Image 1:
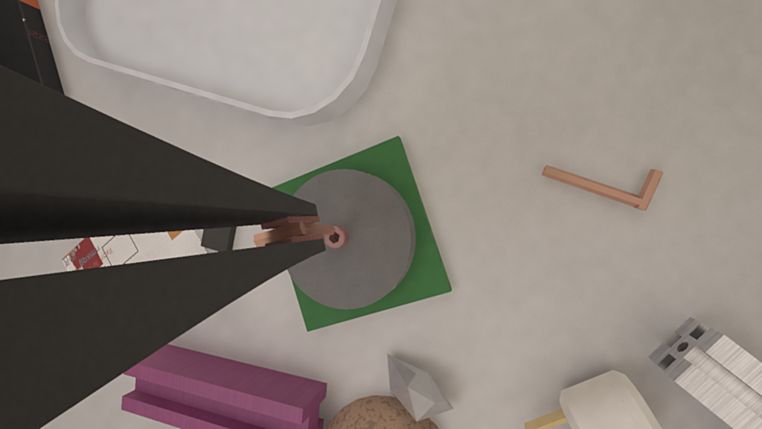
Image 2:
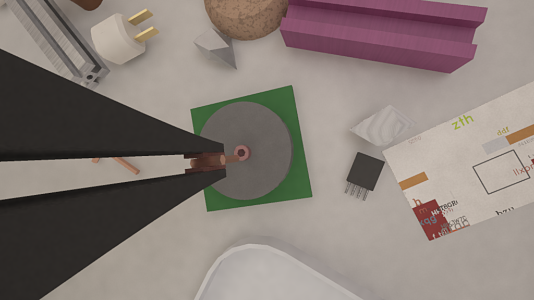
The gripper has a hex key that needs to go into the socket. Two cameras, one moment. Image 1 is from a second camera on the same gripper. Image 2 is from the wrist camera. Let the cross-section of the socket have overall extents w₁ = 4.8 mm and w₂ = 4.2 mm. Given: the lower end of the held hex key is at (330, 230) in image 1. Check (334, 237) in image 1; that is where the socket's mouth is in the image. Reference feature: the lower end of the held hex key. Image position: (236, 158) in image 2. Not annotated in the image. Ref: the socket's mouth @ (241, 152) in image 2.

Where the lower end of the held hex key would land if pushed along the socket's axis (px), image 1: (335, 229)
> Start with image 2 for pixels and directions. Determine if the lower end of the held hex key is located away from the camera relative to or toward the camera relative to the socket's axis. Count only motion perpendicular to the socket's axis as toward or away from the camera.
Away
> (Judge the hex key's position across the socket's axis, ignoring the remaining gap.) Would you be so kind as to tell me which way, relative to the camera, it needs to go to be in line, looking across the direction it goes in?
Toward the camera
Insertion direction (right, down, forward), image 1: [0.28, -0.01, 0.96]
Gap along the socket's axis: 4.9 mm
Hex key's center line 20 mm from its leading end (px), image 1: (312, 230)
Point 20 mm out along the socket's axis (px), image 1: (310, 241)
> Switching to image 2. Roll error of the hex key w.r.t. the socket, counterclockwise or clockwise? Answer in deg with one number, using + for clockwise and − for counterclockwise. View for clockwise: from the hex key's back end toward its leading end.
3
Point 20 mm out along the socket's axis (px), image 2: (227, 153)
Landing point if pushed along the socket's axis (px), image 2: (239, 158)
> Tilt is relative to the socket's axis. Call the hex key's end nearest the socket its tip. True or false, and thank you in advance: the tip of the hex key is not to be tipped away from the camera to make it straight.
False
